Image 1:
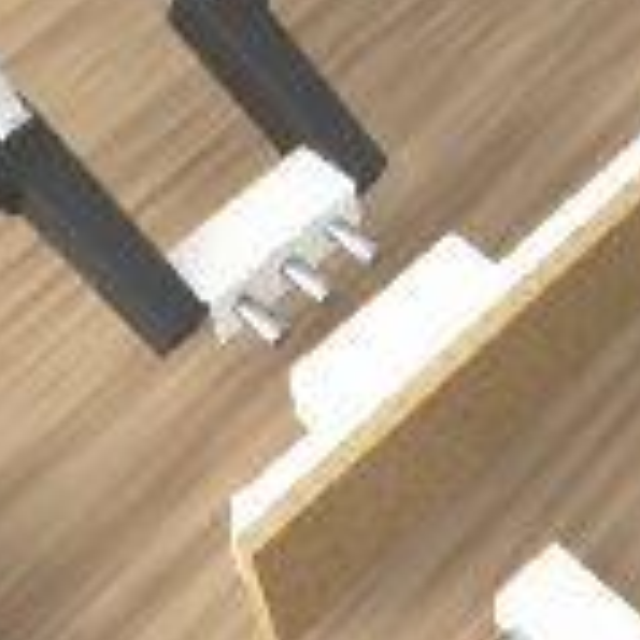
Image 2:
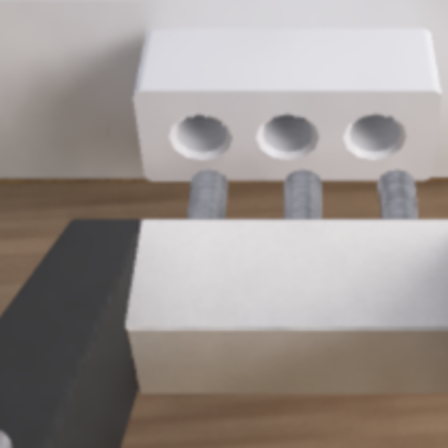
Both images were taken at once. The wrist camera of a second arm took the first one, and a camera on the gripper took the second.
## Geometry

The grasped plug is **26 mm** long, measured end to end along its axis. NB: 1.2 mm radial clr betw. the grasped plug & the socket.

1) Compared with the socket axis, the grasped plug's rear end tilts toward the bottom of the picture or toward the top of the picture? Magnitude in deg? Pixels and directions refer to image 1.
down, 1 degree
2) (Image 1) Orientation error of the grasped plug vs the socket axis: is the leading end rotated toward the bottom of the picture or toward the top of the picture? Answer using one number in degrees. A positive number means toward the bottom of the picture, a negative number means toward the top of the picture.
-1
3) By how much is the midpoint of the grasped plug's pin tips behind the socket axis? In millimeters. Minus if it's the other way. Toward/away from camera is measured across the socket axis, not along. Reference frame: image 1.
-2.1
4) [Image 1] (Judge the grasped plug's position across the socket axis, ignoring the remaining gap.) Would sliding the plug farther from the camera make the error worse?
No
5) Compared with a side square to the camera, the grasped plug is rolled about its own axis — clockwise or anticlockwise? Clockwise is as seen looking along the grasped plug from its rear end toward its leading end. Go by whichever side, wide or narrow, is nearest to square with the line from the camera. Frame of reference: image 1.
anticlockwise
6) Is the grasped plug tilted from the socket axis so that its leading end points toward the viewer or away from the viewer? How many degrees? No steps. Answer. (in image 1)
toward, 2 degrees
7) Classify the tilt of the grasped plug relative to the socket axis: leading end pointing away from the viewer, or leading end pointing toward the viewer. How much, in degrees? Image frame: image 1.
toward, 2 degrees
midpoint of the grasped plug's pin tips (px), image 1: (330, 297)
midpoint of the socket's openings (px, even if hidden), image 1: (376, 325)
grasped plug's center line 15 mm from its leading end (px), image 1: (274, 254)
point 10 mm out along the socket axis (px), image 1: (337, 294)
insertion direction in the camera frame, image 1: [0.71, 0.59, -0.38]
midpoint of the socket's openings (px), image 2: (287, 137)
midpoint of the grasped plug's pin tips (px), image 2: (302, 182)
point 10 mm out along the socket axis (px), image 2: (287, 191)
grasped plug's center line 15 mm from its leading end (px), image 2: (302, 279)
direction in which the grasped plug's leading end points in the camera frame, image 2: [0.00, -0.65, 0.76]
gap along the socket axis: 9.8 mm
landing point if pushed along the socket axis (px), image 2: (302, 129)
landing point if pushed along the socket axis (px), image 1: (368, 328)
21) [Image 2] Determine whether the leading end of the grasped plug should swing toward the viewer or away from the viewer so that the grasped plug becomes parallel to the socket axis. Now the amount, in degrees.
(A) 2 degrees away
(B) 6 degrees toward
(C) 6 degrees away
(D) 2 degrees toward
A
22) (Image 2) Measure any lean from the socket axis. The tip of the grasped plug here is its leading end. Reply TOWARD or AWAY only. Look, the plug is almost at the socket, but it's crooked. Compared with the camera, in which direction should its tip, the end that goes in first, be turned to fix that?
AWAY
